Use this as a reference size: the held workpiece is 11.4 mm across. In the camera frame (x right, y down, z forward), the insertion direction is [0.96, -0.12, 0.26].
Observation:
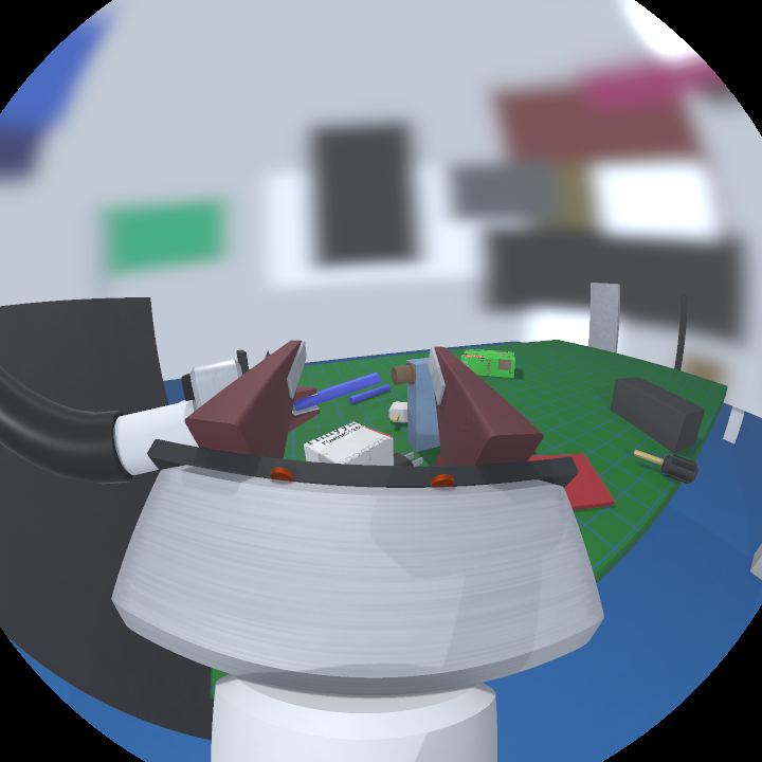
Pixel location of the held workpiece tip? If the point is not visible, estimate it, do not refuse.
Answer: (377, 377)

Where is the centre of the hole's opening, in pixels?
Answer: (394, 375)

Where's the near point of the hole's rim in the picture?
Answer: (396, 375)

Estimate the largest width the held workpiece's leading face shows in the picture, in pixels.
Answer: 11 px

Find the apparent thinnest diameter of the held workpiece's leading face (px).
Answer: 4 px

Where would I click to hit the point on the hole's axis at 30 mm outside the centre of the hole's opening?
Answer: (365, 379)

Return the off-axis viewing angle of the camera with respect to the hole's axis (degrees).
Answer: 71°

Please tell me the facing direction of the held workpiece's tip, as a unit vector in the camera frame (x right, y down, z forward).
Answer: [0.89, -0.29, 0.36]

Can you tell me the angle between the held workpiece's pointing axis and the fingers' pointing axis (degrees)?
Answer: 12°

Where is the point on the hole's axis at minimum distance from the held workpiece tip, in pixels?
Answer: (377, 378)

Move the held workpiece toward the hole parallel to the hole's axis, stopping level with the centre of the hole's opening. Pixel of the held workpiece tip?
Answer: (394, 375)

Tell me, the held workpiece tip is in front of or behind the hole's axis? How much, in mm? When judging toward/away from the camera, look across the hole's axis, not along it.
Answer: Can't tell exactly from this view: probably between 5.0 mm in front and 10.0 mm behind. A closer look or another angle would help.

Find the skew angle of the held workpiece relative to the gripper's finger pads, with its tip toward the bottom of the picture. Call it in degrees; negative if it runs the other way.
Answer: -8

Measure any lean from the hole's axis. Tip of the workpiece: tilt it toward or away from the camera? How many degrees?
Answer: Toward, 6°

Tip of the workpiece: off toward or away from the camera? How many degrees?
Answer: Away, 6°

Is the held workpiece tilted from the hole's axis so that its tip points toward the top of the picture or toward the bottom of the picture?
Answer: up
